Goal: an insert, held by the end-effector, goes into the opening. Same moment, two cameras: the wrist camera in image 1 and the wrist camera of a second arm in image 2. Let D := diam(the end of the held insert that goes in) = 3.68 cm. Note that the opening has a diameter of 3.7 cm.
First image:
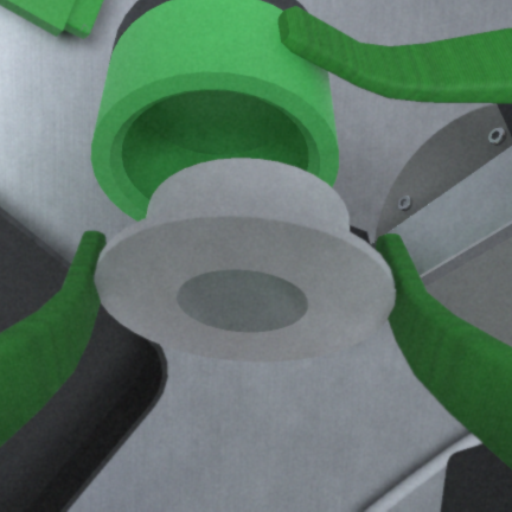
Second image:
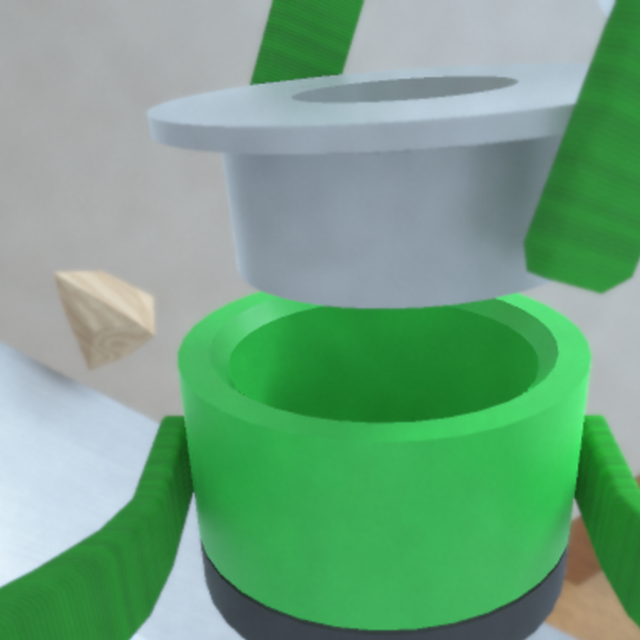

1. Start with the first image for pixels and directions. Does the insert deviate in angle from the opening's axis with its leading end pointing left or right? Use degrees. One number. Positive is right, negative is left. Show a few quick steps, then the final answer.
Leading end at [247, 225]
10 mm back along its center line: [244, 272]
If it were straight, that would be at [247, 271]
The difference has a component of 3.2 px left
At about 5.75 px/mm, that's 3.2 / 5.75 = 0.6 mm
Its rear end leans asin(0.6 / 10) = 3° that way, so its leading end points right
Answer: 3
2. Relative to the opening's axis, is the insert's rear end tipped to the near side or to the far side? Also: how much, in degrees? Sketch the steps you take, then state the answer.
If it were straight, the insert would be seen about 53° from end-on
It's seen about 55° from end-on
Its rear end leans 55 - 53 = 2° to the far side, so its leading end points to the near side
Answer: 2° to the far side
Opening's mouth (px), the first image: [214, 171]
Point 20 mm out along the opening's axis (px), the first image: [211, 255]
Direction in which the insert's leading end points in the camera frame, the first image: [0.08, -0.81, 0.58]
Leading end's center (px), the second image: [411, 249]
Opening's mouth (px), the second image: [382, 339]
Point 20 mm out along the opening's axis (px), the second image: [382, 169]
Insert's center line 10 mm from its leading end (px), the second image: [406, 153]
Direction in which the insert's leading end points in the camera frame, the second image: [0.07, 0.90, 0.43]
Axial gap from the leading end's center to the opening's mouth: 12.8 mm
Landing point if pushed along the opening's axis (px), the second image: [409, 359]
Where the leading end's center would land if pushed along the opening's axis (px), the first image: [247, 173]
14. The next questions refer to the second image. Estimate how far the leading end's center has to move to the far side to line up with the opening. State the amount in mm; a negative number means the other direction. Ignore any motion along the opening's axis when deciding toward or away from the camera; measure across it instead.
5.5
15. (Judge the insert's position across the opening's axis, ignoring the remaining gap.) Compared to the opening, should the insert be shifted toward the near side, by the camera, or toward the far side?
Toward the far side, 5.5 mm.
